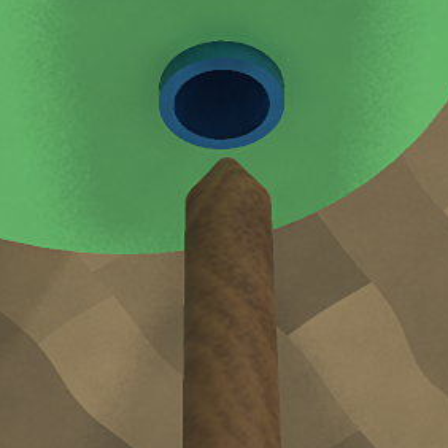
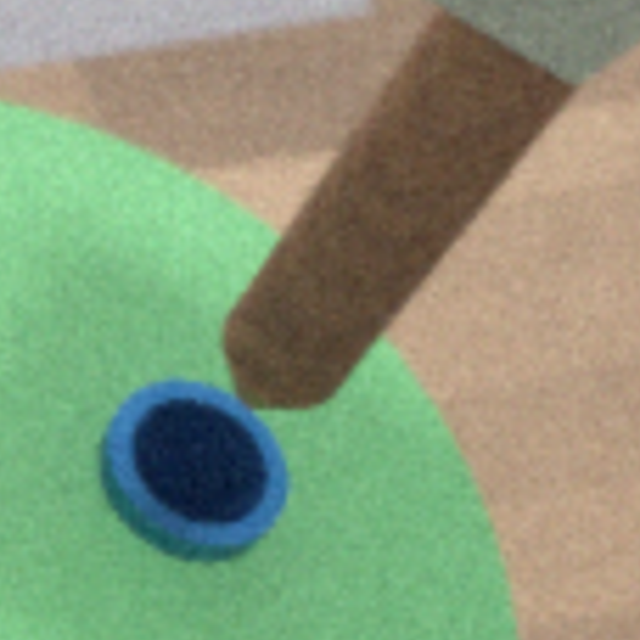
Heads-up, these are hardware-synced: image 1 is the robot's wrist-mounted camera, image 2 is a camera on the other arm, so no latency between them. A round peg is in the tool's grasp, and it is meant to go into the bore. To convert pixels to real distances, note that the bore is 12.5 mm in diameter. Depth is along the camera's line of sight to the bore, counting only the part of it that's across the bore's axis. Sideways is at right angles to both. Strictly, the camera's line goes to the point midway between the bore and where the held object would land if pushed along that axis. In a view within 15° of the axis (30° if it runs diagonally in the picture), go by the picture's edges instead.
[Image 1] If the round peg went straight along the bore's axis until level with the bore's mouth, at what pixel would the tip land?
(226, 107)
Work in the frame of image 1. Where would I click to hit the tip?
(227, 164)
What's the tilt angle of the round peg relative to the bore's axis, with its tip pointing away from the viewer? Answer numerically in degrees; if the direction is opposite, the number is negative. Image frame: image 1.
0
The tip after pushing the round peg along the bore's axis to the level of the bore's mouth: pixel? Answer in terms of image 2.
(205, 457)
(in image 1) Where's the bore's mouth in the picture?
(221, 106)
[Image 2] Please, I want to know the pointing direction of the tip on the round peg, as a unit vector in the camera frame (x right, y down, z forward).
[-0.35, 0.50, 0.80]
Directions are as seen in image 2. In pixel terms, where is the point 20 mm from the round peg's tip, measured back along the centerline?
(358, 249)
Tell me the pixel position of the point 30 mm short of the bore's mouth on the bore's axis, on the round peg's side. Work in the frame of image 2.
(355, 250)
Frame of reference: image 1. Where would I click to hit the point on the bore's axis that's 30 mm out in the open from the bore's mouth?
(224, 297)
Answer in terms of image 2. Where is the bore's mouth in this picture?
(200, 461)
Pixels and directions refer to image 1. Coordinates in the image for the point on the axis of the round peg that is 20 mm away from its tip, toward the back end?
(229, 296)
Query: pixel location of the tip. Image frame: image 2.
(250, 396)
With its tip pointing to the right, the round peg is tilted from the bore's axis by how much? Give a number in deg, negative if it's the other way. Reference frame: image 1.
0
